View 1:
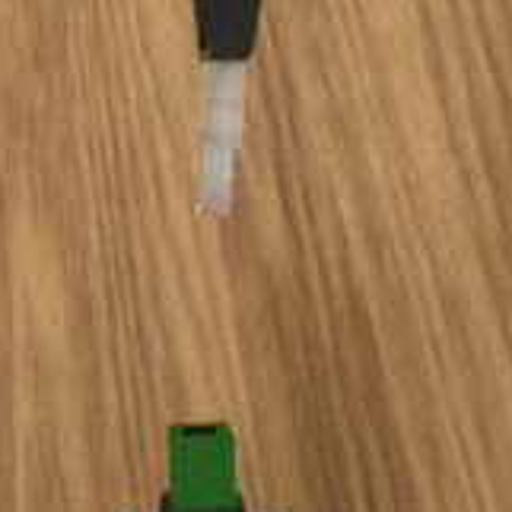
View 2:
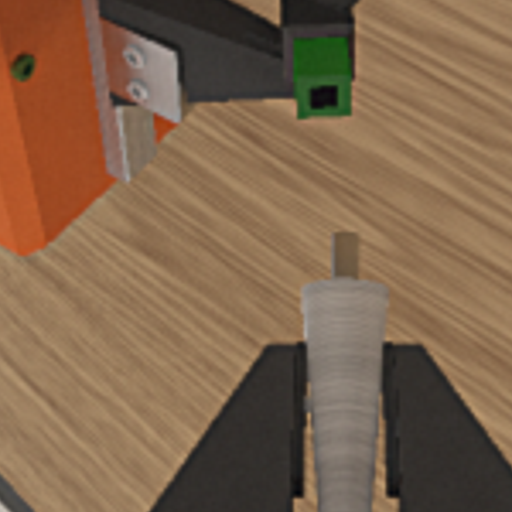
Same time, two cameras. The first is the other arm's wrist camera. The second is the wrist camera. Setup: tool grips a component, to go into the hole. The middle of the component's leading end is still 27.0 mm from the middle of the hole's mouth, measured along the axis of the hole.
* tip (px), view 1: (213, 213)
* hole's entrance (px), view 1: (199, 430)
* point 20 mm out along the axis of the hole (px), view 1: (194, 272)
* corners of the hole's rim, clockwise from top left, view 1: (181, 427), (215, 425), (218, 434), (183, 435)
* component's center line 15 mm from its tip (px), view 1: (223, 83)
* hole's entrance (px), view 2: (323, 97)
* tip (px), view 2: (345, 240)
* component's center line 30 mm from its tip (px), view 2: (345, 443)
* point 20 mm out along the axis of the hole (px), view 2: (334, 191)
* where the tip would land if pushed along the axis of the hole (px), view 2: (330, 110)
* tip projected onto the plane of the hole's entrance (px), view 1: (219, 427)

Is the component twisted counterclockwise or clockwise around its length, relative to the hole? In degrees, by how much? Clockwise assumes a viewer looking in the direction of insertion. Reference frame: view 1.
Unclear from this view: somewhere between 4 degrees clockwise and 28 degrees counterclockwise. A closer look or another angle would help.

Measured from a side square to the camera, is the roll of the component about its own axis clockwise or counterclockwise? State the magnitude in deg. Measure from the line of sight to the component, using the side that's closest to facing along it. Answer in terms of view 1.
Unclear from this view: somewhere between 12 degrees clockwise and 36 degrees counterclockwise. A closer look or another angle would help.

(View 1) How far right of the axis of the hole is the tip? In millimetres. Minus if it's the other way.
2.6

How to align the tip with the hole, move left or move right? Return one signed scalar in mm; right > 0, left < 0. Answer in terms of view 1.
-2.6

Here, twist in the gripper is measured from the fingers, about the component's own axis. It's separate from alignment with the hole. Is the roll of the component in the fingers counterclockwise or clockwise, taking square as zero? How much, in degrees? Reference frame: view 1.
Unclear from this view: probably between 19 degrees clockwise and 13 degrees counterclockwise. A closer look or another angle would help.

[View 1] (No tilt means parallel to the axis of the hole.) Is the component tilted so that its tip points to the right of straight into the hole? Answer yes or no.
no

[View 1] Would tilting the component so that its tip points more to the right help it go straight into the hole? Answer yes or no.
yes

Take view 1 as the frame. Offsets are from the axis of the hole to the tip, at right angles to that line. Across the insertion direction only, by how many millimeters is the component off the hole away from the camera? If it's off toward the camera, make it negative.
+1.1 mm

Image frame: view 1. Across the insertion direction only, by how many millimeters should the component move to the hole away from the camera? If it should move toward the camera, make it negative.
-1.1 mm

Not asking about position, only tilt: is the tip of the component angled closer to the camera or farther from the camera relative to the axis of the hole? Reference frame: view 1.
farther

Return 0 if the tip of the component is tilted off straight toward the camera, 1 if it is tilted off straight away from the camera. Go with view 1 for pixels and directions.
1
